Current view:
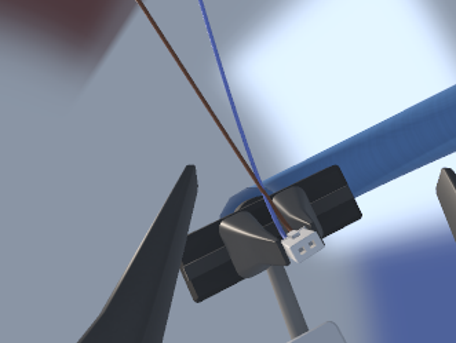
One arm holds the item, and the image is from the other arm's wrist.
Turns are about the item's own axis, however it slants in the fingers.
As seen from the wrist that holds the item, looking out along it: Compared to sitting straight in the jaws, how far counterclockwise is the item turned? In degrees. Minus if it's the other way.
-5
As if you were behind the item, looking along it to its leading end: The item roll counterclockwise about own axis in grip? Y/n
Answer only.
No
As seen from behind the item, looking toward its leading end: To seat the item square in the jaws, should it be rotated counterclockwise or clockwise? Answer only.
Counterclockwise
